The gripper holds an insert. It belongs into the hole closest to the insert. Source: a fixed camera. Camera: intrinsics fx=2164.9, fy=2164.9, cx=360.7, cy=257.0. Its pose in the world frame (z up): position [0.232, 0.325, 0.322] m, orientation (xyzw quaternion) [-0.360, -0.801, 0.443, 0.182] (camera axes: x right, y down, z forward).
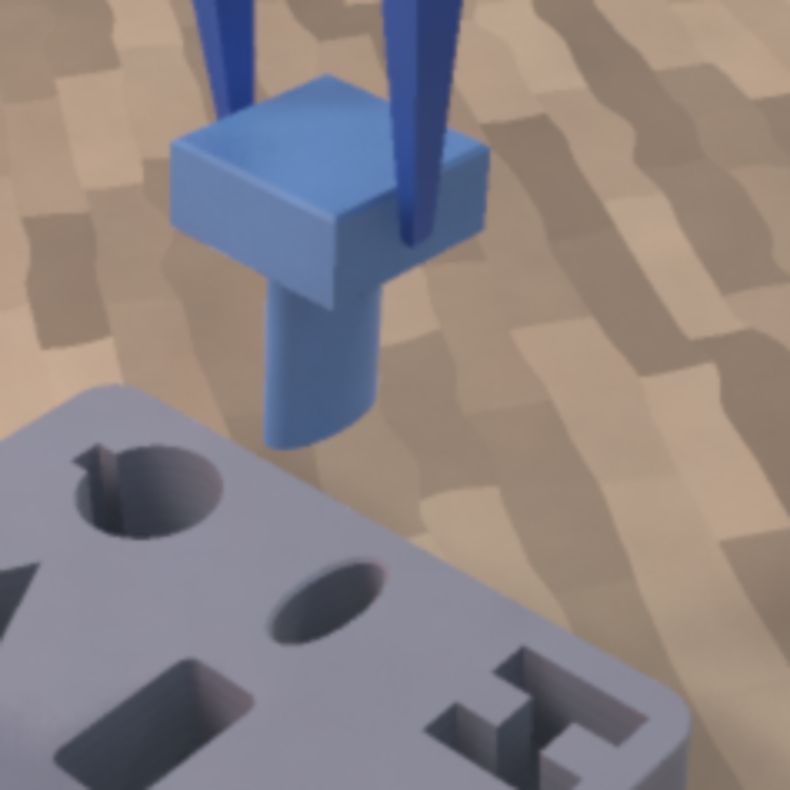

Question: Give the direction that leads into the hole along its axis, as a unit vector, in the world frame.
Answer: [0.00, 0.00, -1.00]

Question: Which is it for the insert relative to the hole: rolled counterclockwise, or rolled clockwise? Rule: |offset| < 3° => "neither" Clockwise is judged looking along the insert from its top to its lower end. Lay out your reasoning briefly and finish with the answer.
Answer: Across its lower end, its midline runs from [301, 409] to [340, 431]
Matched to the hole, that would run from [301, 409] to [340, 431]
So it's rolled about 0°
Final answer: neither

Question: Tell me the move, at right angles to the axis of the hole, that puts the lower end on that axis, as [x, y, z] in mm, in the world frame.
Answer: [0.0, -0.1, 0.0]

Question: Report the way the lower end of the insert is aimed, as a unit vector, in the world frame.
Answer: [0.07, -0.03, -1.00]

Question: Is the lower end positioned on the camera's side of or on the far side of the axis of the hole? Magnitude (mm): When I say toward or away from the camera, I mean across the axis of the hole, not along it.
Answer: Camera's side, 0.1 mm

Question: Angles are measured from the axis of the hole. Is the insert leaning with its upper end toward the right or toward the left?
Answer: Its upper end is leaning toward the right.

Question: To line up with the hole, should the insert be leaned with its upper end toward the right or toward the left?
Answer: Its upper end should be leaned toward the left.
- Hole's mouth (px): [328, 599]
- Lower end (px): [320, 420]
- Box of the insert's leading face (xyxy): [269, 392, 370, 450]
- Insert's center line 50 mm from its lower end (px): [329, 192]
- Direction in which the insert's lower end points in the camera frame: [-0.04, 0.86, 0.51]

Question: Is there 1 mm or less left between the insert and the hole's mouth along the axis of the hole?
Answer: No
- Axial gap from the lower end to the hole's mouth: 45.4 mm
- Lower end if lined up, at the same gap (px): [320, 420]
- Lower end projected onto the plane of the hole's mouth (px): [329, 599]
